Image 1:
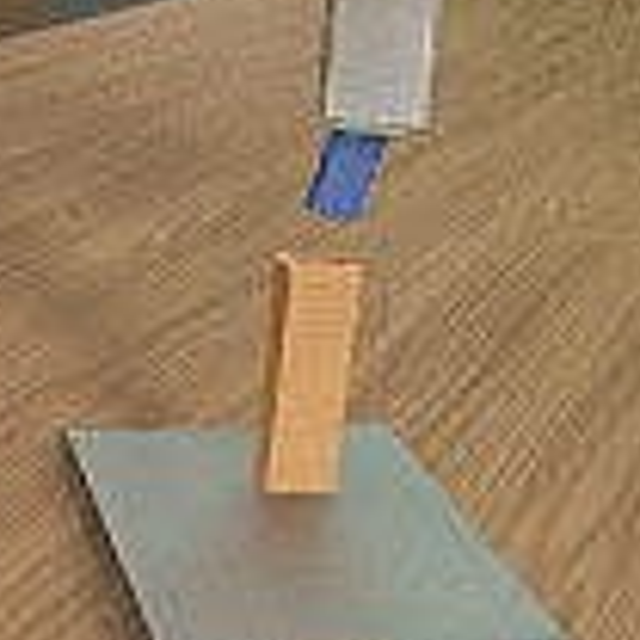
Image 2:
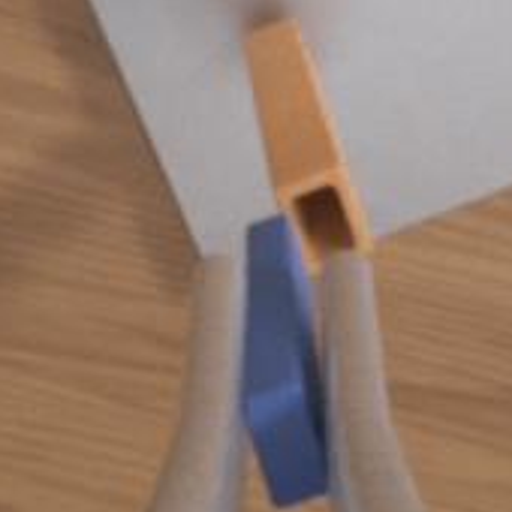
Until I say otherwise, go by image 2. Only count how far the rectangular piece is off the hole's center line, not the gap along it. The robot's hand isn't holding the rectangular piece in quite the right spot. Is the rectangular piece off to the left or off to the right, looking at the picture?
It's off to the left.
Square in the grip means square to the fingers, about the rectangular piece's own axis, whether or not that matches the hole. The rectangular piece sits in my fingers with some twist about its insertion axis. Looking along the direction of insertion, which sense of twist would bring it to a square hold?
Clockwise
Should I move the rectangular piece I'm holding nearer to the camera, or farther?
I should move it farther.
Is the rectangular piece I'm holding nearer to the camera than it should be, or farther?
It's nearer than it should be.
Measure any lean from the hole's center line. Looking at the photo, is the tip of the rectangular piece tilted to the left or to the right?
To the right.
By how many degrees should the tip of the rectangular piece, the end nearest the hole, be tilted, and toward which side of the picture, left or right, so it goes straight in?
3° to the left
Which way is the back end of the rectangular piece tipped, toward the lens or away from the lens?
Toward the lens
